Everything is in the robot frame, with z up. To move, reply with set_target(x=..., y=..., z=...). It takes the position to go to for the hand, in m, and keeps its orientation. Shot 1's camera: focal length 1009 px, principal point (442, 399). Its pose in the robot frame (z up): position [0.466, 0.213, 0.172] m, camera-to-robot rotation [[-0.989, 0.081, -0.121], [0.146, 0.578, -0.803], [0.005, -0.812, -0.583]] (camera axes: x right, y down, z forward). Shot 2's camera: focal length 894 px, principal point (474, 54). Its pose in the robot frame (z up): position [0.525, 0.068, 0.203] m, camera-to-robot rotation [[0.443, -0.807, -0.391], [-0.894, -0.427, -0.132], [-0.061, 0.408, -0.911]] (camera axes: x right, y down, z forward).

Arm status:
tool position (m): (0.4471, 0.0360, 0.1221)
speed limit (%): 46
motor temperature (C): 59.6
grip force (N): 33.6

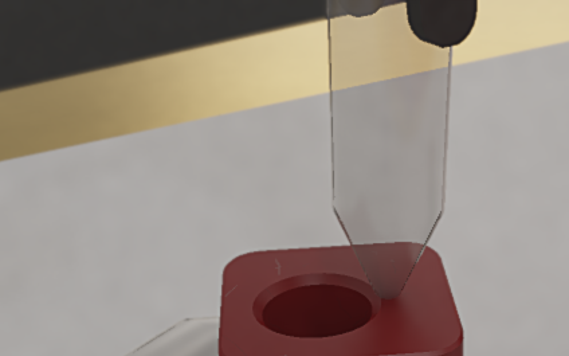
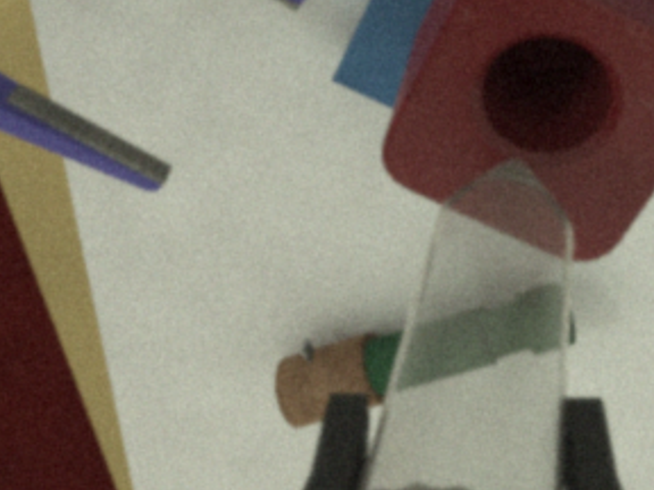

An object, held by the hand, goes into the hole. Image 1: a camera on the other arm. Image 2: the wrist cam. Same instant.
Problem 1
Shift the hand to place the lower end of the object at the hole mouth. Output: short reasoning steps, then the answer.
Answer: Now at (0.4471, 0.0360, 0.1221)
Move by (0.0146, 0.0014, -0.0010)
x: 0.4471 + 0.0146 = 0.4617
y: 0.0360 + 0.0014 = 0.0374
z: 0.1221 - 0.0010 = 0.1211
So: set_target(x=0.4617, y=0.0374, z=0.1211)
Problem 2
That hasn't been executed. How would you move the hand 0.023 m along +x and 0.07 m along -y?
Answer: set_target(x=0.4701, y=-0.0340, z=0.1221)
